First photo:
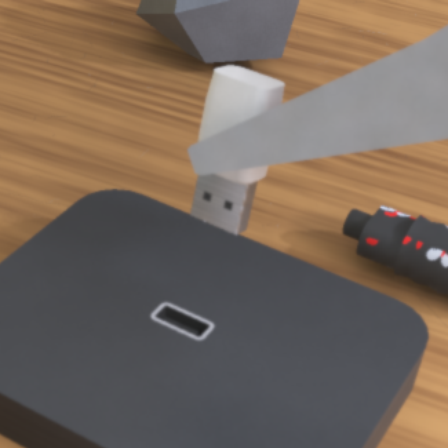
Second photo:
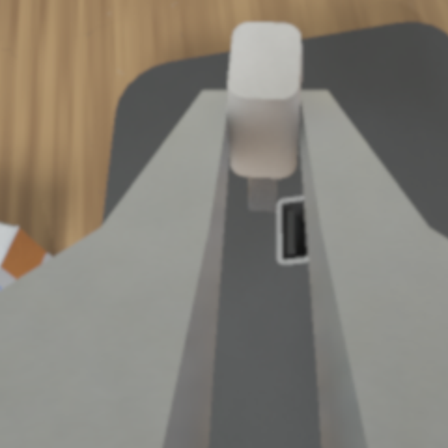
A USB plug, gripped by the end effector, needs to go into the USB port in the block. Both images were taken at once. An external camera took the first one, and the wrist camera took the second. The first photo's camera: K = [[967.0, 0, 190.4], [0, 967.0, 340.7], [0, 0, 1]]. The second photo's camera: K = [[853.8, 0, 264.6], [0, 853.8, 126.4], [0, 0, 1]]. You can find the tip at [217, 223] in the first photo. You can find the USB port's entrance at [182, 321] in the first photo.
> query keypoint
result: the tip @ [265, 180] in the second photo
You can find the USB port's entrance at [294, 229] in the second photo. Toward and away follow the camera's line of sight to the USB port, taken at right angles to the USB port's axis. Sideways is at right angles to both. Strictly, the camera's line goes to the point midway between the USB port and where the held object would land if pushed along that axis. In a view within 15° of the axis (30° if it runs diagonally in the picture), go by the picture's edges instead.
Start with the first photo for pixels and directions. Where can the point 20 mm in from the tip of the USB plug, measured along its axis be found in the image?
[237, 133]
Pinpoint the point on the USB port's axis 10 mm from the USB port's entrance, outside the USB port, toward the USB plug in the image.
[184, 289]
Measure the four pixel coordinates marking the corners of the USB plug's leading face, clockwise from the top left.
[189, 215], [200, 210], [246, 230], [236, 236]
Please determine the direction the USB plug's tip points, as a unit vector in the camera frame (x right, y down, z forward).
[-0.18, 0.85, 0.50]
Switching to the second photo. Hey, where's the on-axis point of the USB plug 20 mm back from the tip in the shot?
[265, 110]
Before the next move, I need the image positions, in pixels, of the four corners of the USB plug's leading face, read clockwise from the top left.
[253, 149], [280, 150], [276, 212], [249, 211]
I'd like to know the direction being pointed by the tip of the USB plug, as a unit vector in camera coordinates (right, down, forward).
[0.00, 0.56, 0.83]
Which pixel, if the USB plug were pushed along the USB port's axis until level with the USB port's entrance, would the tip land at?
[305, 254]
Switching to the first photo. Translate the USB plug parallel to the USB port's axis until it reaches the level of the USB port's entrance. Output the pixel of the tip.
[207, 325]
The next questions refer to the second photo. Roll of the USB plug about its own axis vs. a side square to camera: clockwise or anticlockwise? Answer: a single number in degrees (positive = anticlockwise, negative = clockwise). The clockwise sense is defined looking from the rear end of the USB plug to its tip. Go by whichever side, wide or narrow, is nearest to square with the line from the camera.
-3
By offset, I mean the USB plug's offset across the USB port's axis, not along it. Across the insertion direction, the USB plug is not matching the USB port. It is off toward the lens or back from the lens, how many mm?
Toward the lens, 6.1 mm.
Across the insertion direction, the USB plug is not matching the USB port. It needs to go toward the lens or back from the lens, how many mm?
Back from the lens, 6.1 mm.
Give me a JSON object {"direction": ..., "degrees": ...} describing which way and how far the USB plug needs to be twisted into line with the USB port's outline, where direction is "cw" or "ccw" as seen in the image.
{"direction": "ccw", "degrees": 3}
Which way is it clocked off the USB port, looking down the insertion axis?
Clockwise
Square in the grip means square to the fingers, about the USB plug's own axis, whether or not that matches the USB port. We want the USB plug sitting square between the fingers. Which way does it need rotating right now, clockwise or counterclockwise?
It needs rotating counterclockwise, by 3°.
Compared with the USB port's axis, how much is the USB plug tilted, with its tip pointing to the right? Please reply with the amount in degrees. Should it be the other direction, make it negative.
-14
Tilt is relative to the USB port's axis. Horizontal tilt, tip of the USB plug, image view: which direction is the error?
Left
